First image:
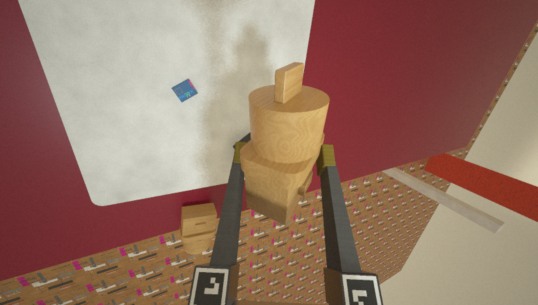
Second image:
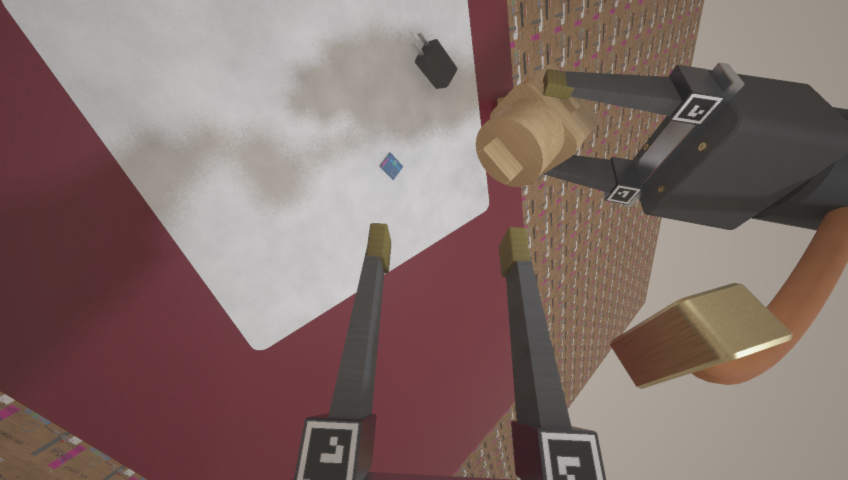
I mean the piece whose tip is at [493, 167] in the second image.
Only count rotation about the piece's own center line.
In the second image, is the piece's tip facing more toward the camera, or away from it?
toward
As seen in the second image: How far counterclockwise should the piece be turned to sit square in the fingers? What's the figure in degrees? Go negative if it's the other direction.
26
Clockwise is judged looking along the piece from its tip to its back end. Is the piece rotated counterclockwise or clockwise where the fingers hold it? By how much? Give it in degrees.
clockwise, 26°
